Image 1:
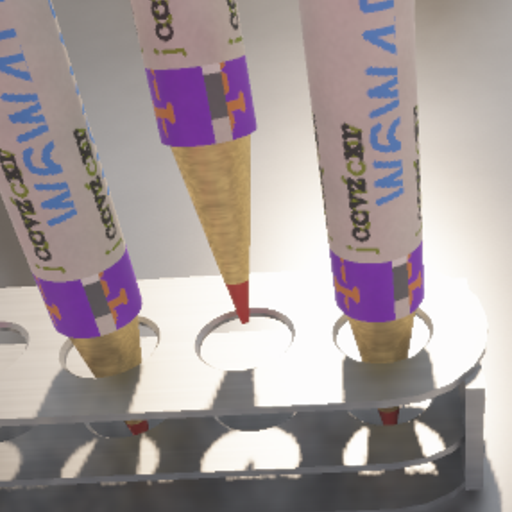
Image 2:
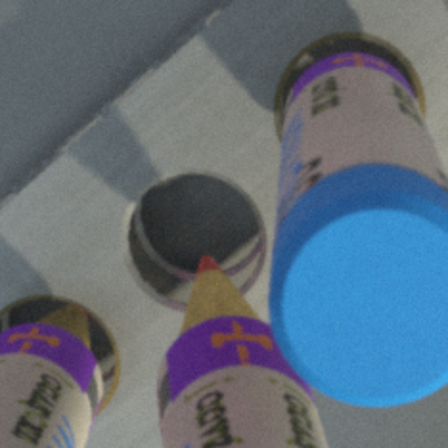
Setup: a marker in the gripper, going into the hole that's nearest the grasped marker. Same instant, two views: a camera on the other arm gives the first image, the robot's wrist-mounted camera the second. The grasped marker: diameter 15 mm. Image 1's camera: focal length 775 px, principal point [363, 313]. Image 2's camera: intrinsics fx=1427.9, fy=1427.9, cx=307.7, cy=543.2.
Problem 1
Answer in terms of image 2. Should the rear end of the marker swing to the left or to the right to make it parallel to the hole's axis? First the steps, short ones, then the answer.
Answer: Leading end at [207, 261]
30 mm back along its center line: [228, 371]
If it were straight, that would be at [188, 339]
The difference has a component of 47.9 px to the right
At about 9.93 px/mm, that's 47.9 / 9.93 = 4.8 mm
Its rear end leans asin(4.8 / 30) = 9° that way, so its leading end points to the left
Final answer: Left

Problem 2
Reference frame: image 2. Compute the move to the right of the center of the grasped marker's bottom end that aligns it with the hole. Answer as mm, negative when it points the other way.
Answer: -2.1

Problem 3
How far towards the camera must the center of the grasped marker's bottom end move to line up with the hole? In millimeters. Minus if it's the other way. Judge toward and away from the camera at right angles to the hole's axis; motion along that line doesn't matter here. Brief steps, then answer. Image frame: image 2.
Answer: Image 2: leading end at [207, 261], hole at [194, 242]
Image 1: leading end at [245, 322], hole at [245, 337]
Let g be the gap along the axis, d the offset away from image 2's camera, and s the offset to the right in image 2
s ≈ 2.1 mm
In image 2 it looks 1.6 mm out along the axis: 0.26 g + 0.97 d - 0.02 s = 1.6
In image 1 it looks 2.6 mm out along the axis: 0.8 g + 0.2 d + 0.57 s = 2.6
Solving: g = 1.4 mm, d = 1.3 mm
Final answer: +1.3

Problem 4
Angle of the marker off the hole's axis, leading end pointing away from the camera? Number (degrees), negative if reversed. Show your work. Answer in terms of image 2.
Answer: Leading end at [207, 261]
30 mm back along its center line: [228, 371]
If it were straight, that would be at [188, 339]
The difference has a component of 21.7 px further from the camera
At about 9.41 px/mm, that's 21.7 / 9.41 = 2.3 mm
Its rear end leans asin(2.3 / 30) = 4° that way, so its leading end points nearer to the camera
Final answer: -4
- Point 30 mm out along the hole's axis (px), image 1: [211, 181]
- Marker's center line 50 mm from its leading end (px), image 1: [187, 18]
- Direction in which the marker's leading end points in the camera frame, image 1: [0.10, 0.89, 0.44]
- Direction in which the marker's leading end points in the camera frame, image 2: [-0.13, -0.54, 0.83]
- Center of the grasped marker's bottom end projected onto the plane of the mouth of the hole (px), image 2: [207, 257]
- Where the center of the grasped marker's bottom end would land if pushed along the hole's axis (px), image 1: [246, 328]
